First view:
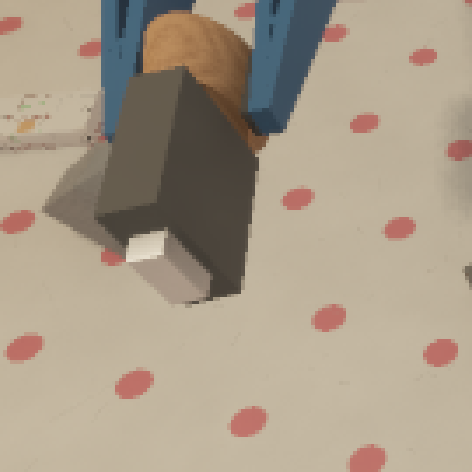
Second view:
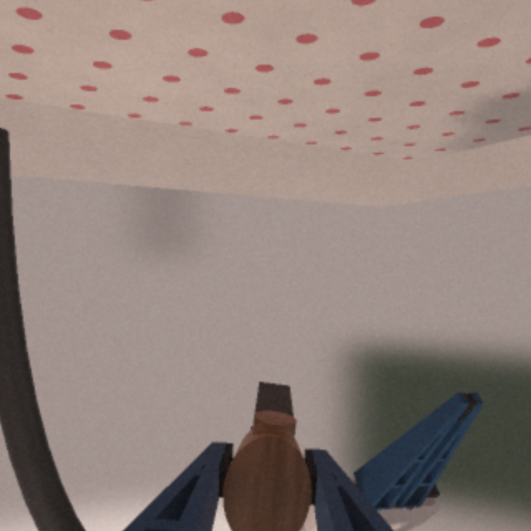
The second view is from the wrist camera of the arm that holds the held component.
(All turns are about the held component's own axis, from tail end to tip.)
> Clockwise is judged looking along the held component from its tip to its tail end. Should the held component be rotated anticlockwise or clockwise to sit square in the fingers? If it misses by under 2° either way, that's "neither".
clockwise
